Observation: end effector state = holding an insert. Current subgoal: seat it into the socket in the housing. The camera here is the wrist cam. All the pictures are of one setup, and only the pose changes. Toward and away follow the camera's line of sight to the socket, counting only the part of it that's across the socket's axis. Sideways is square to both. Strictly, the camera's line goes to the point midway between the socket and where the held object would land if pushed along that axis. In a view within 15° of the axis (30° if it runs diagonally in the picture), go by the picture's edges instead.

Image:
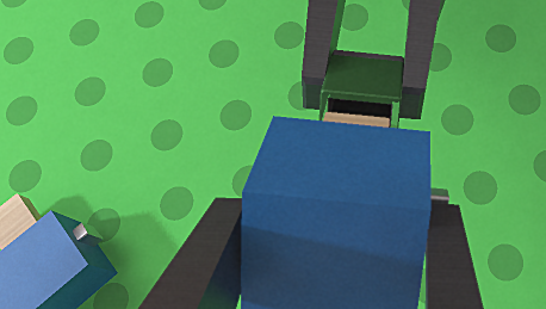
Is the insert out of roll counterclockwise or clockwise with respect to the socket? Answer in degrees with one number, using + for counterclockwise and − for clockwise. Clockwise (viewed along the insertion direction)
0.0
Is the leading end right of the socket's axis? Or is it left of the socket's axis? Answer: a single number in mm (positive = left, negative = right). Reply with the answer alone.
0
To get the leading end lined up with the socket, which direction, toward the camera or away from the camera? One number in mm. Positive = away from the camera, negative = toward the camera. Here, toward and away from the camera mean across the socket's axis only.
0
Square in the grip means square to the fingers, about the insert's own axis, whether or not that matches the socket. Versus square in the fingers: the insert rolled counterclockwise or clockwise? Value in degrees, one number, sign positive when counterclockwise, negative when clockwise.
-4.7
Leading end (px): [356, 128]
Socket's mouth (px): [359, 116]

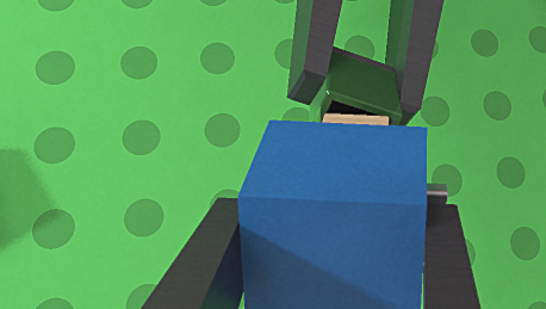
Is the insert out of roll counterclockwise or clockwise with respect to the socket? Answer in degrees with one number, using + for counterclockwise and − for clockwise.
22.2
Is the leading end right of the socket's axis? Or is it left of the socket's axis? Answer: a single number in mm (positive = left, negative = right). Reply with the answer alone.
0
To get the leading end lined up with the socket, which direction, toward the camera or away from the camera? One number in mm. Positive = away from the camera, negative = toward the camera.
0
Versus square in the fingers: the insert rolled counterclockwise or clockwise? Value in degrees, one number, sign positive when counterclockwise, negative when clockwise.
-1.2
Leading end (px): [356, 128]
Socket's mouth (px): [356, 124]

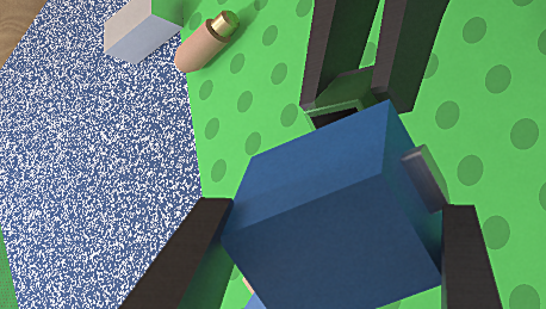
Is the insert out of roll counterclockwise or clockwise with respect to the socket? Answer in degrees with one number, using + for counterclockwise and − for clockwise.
2.1
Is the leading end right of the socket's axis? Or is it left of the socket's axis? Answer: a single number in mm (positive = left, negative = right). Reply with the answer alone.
-4
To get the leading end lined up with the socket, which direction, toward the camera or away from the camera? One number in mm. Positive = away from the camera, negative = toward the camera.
22
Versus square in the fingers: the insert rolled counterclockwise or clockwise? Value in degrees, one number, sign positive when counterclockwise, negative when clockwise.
26.7
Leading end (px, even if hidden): [356, 129]
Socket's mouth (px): [339, 125]

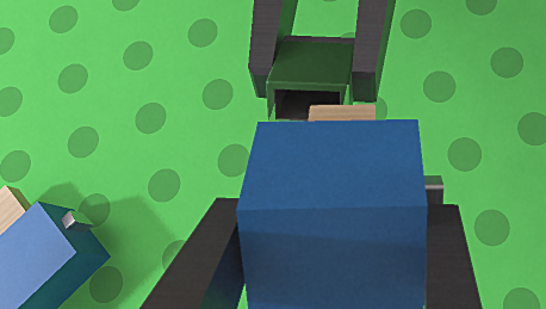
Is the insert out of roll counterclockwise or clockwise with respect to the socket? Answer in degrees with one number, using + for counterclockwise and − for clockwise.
0.9
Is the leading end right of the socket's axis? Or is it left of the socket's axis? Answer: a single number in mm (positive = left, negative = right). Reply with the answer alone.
-9
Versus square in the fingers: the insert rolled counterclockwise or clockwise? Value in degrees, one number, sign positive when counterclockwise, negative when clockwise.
0.0
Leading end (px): [343, 118]
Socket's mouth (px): [307, 105]

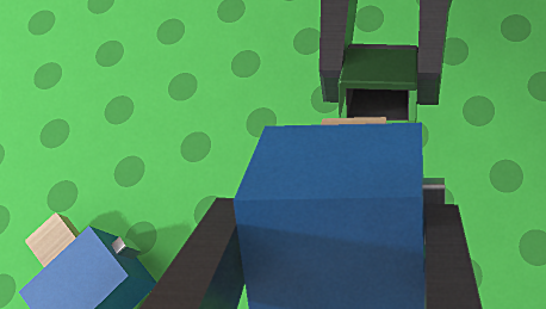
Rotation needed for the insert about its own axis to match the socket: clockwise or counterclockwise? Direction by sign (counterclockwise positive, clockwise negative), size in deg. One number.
-2.9
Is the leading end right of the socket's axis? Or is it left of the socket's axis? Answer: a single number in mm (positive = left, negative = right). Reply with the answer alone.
4
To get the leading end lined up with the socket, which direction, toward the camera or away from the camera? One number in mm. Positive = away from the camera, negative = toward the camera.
-2
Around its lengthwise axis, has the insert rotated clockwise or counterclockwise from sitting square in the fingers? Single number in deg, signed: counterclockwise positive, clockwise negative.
2.9
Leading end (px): [355, 131]
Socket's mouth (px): [377, 104]

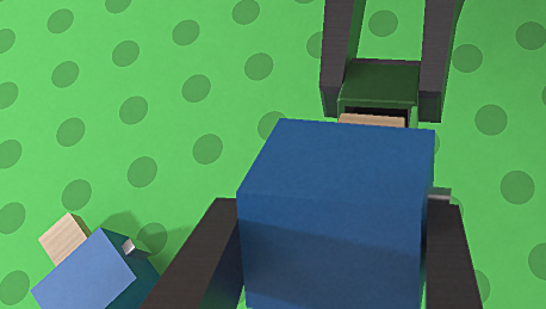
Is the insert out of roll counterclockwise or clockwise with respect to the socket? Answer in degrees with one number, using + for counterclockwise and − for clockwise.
0.0
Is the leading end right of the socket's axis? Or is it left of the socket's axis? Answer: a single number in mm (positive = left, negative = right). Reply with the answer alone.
0
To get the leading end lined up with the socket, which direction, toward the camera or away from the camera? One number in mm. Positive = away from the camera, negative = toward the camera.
2
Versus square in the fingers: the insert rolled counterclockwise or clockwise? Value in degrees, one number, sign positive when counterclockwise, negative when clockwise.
0.0
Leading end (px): [373, 129]
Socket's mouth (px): [376, 123]

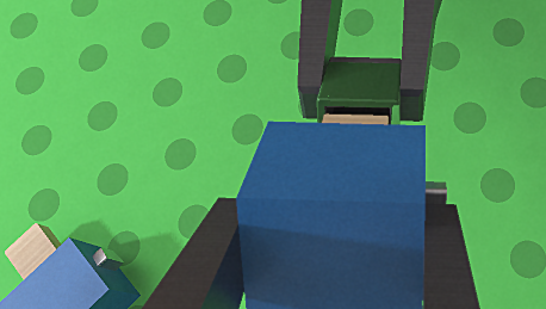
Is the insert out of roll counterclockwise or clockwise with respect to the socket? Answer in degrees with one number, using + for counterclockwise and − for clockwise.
0.0
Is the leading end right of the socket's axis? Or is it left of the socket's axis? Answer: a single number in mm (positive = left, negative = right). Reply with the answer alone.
0
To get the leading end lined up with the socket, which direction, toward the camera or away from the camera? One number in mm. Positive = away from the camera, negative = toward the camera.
0
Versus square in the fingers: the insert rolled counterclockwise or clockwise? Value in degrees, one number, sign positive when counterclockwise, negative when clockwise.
0.0
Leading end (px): [356, 128]
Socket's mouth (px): [357, 122]

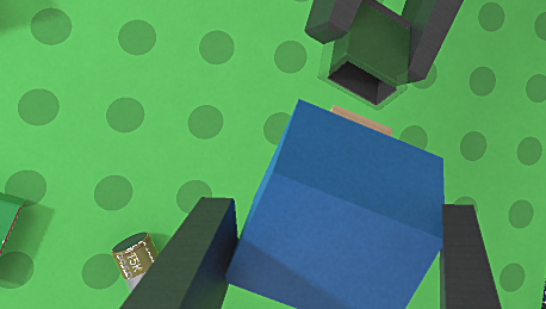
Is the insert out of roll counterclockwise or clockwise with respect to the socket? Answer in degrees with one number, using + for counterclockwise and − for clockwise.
15.9
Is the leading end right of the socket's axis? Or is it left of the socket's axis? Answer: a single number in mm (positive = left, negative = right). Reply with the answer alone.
0
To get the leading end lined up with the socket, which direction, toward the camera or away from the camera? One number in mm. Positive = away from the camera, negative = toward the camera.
0
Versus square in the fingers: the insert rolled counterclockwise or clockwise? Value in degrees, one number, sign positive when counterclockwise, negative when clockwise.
-23.8
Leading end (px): [356, 128]
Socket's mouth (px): [362, 83]
